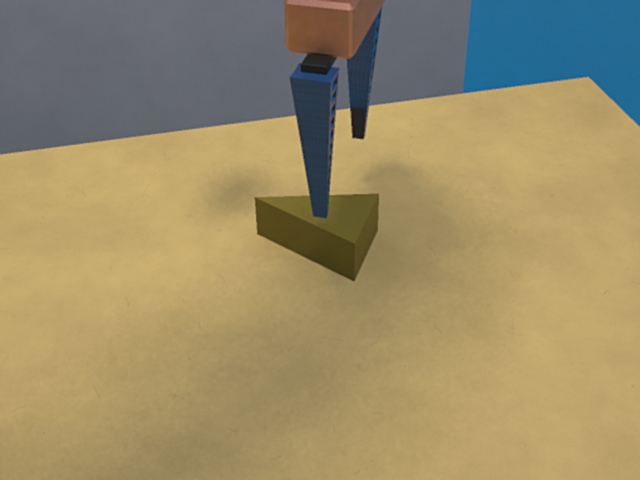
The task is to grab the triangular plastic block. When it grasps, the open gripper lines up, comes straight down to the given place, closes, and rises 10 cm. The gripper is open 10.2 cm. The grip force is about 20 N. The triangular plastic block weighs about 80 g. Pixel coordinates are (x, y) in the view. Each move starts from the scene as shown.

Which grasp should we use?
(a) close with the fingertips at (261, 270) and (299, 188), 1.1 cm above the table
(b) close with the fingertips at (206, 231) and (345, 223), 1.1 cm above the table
(a)

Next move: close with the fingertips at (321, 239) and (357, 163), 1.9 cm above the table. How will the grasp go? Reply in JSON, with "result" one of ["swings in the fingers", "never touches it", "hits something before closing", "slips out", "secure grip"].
{"result": "hits something before closing"}

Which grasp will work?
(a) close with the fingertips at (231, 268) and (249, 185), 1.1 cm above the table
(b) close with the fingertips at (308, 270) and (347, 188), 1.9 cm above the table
(b)

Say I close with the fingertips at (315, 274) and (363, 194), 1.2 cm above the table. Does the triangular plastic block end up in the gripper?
Yes.

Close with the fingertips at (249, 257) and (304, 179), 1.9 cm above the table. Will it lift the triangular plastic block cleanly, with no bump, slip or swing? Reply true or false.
true

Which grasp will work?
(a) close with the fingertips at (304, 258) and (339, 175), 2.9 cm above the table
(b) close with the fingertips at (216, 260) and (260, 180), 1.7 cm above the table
(a)
